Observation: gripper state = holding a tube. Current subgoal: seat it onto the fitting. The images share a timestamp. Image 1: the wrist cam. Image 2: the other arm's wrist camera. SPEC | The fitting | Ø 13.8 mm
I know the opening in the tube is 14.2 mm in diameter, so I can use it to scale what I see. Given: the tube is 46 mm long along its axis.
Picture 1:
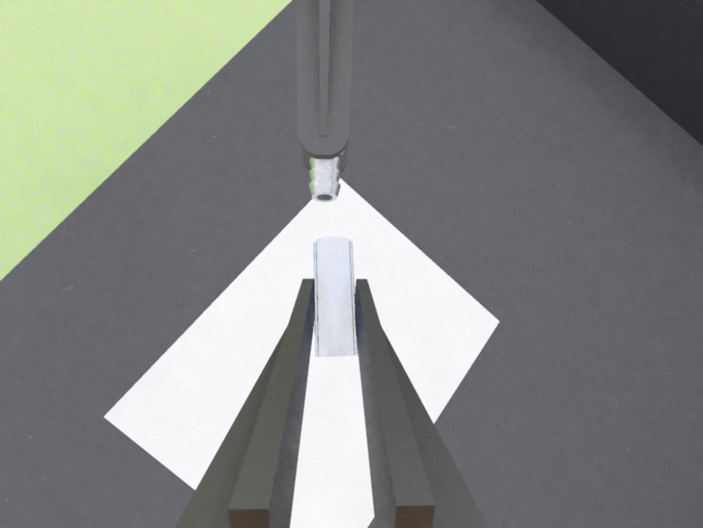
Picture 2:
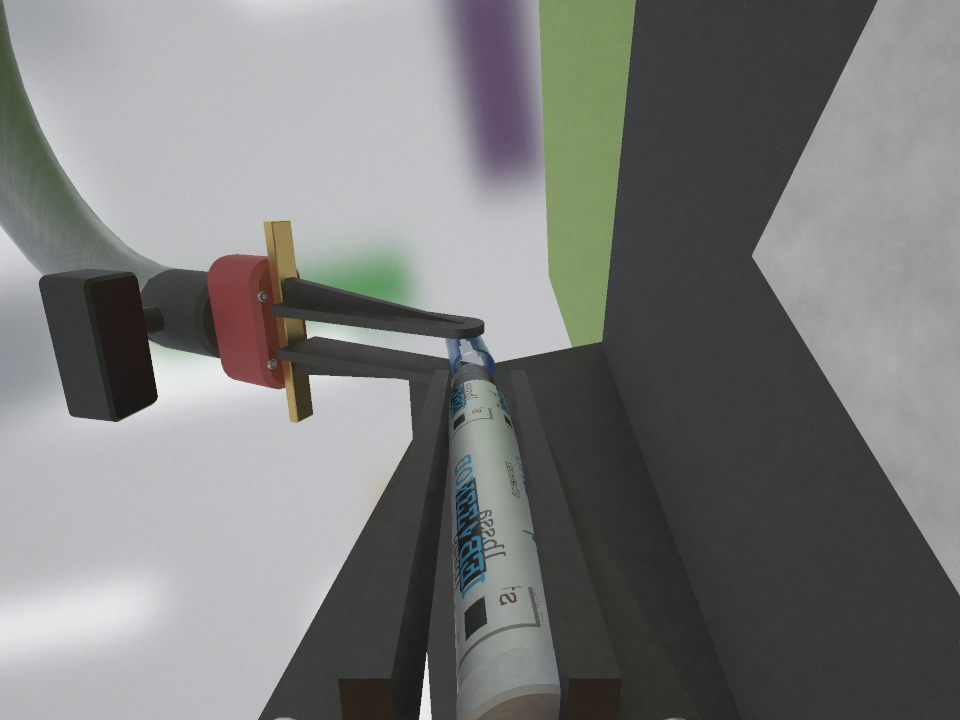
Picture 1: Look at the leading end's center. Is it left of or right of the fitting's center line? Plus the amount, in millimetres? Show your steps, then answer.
Leading end at (333, 242), fitting at (324, 197)
Gap along the axis ≈ 19.3 mm
Pushed straight on, it lands at (333, 199)
Its miss has a component of 8.8 px right
Scale that way ≈ 2.35 px/mm
Offset = 8.8 / 2.35 = 3.7 mm
Final answer: Right, 3.7 mm
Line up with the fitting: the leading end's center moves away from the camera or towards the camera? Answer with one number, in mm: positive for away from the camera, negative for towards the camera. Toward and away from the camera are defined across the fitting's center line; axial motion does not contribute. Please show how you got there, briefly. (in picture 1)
Picture 1: leading end at (333, 242), fitting at (324, 197)
Picture 2: leading end at (474, 369), fitting at (471, 378)
Let g be the gap along the axis, d the offset away from picture 1's camera, and s the offset to the right in picture 1
s ≈ 3.7 mm
In picture 1 it looks 18.5 mm out along the axis: 0.92 g + 0.39 d - 0.01 s = 18.5
In picture 2 it looks 1.4 mm across the axis (right is positive): 0.99 d - 0.13 s = 1.4
Solving: g = 19.3 mm, d = 1.9 mm
Final answer: -1.9
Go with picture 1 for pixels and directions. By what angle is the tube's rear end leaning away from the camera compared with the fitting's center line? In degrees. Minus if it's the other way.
-3
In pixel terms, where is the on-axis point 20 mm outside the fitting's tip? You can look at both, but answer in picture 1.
(323, 243)
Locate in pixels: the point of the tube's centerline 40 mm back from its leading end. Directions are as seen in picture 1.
(335, 340)
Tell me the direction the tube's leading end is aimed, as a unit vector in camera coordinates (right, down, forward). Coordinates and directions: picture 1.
[-0.04, -0.96, 0.26]
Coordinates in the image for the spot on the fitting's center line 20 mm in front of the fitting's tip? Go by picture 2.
(468, 359)
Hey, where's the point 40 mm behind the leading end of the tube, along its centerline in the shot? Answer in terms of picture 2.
(464, 343)
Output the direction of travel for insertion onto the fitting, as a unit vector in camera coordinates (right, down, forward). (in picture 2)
[0.08, 0.32, -0.95]
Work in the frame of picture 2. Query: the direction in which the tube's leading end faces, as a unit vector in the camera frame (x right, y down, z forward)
[0.12, 0.28, -0.95]
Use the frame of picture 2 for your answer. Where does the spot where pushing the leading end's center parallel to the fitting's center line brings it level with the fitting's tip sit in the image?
(477, 388)
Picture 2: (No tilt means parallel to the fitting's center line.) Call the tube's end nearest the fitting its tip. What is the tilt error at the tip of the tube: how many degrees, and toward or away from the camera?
2° toward the camera
